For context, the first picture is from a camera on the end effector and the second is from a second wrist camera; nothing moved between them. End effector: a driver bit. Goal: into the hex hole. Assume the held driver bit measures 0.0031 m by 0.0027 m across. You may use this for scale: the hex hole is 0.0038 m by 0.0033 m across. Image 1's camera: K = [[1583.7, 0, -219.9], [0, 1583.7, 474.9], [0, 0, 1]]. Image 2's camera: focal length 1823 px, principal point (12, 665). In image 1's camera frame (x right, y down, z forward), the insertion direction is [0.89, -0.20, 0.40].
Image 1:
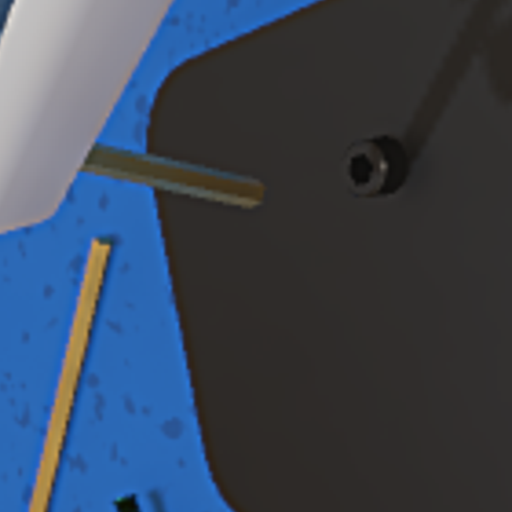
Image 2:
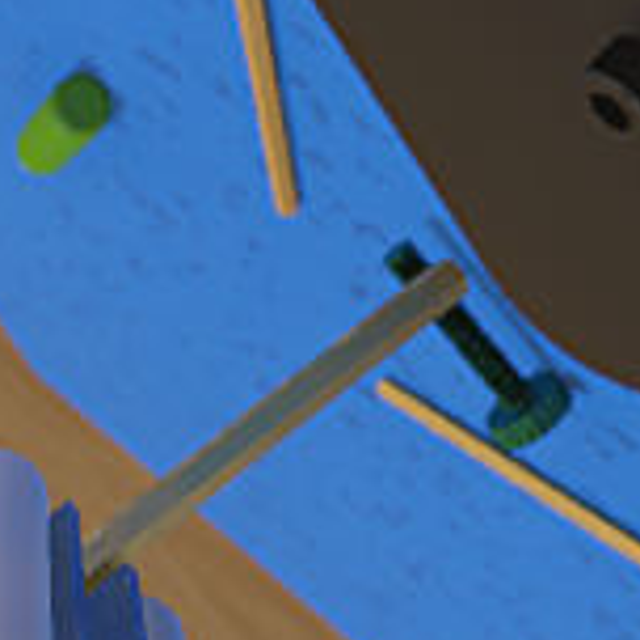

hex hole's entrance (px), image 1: (360, 169)
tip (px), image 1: (254, 193)
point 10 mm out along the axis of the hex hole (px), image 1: (292, 180)
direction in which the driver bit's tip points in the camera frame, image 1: [0.84, 0.06, 0.53]
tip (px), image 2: (455, 275)
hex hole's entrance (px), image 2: (609, 112)
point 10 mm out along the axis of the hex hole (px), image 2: (506, 218)
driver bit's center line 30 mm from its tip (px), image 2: (129, 532)
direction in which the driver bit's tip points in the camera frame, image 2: [0.76, -0.60, 0.27]
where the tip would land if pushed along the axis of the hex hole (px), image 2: (607, 118)
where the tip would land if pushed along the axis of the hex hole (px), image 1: (357, 176)
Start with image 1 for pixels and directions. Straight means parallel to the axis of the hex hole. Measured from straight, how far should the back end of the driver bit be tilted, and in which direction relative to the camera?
8°, away from the camera
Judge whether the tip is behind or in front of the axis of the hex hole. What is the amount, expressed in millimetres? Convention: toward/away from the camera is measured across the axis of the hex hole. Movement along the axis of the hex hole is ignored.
behind, 1 mm
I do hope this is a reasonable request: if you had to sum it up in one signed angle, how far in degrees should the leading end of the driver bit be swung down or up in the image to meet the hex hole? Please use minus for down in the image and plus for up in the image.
+15°
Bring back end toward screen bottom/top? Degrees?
Toward screen bottom, 15°
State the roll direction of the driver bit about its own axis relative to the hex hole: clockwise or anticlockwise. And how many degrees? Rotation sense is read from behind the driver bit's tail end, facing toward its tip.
Can't tell exactly from this view: probably between 5° clockwise and 25° anticlockwise. A closer look or another angle would help.
